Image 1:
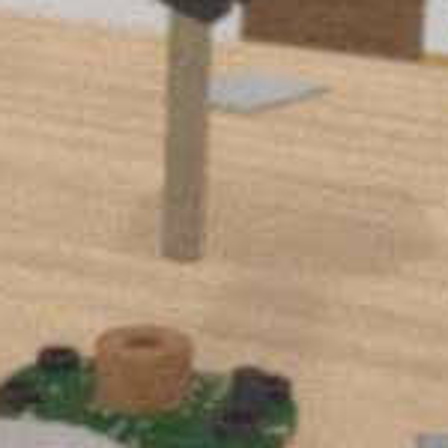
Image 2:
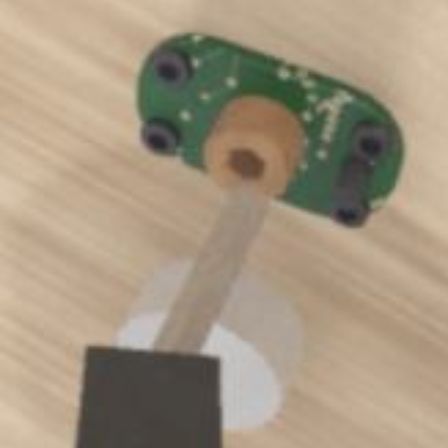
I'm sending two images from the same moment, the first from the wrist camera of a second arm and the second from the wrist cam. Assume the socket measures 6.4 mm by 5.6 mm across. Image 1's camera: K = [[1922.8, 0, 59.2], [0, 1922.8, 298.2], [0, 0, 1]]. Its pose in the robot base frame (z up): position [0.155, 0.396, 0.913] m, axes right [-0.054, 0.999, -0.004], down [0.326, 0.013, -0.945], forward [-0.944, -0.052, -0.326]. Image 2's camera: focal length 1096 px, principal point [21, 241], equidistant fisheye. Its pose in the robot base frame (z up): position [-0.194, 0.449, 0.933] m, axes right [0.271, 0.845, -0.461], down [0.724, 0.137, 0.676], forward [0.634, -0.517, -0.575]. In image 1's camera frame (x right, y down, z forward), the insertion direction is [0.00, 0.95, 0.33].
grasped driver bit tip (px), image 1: [183, 258]
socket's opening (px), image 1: [144, 339]
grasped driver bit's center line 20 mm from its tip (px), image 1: [187, 116]
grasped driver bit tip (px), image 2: [251, 198]
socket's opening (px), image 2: [245, 166]
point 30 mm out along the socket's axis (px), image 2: [166, 314]
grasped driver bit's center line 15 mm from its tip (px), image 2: [213, 275]
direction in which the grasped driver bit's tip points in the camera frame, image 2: [0.45, -0.68, 0.58]
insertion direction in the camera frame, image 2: [0.46, -0.68, 0.57]
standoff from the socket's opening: 10.6 mm
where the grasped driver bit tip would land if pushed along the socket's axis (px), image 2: [275, 149]
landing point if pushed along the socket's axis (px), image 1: [181, 330]

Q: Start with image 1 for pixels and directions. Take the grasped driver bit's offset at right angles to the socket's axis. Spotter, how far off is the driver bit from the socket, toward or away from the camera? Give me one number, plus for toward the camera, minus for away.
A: -3.9 mm

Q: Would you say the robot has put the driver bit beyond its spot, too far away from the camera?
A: Yes

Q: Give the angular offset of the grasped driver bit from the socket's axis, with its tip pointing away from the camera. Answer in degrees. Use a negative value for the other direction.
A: -0.1
